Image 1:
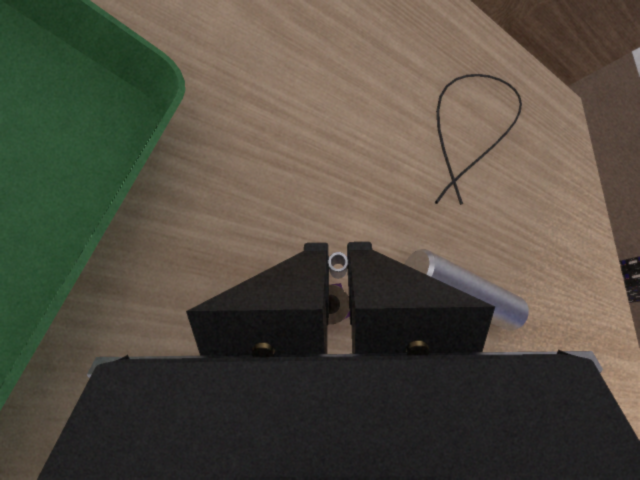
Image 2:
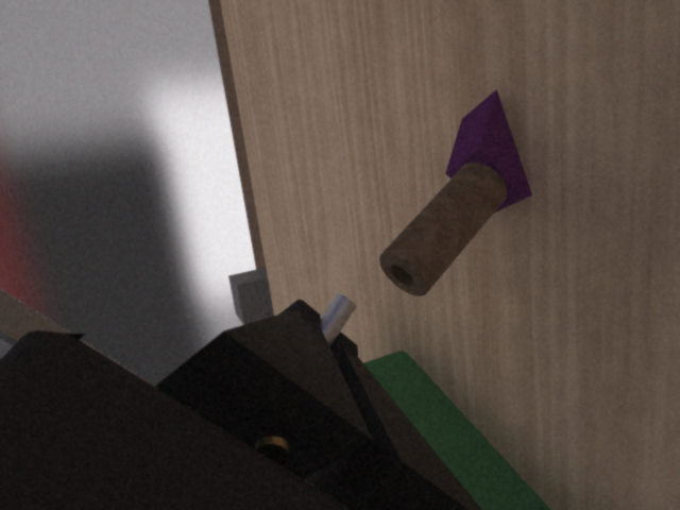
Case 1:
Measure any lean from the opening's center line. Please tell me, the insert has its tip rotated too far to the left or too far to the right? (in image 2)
Too far to the left.
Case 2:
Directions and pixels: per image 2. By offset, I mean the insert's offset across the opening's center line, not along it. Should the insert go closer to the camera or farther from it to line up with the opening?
Closer
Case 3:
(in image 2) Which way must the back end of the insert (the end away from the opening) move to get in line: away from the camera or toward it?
Toward it
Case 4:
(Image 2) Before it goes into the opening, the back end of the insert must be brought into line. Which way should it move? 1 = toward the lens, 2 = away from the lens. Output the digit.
1
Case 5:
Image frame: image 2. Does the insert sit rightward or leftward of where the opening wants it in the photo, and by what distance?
Leftward, 6.1 mm
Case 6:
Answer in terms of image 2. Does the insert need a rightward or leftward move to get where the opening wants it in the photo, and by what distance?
Rightward, 6.1 mm
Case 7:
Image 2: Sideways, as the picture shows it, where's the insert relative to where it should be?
Too far left
